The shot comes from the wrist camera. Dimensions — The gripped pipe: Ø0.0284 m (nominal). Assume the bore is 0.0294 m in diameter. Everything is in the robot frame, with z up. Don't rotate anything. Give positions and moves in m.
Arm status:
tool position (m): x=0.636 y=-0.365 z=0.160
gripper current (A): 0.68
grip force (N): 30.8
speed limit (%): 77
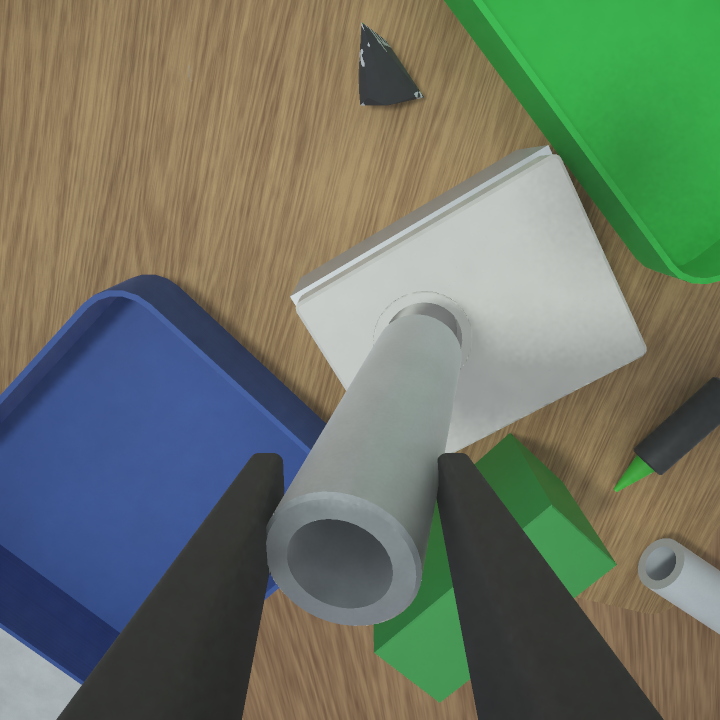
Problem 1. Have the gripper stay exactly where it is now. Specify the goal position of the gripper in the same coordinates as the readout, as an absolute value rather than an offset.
x=0.636 y=-0.365 z=0.160
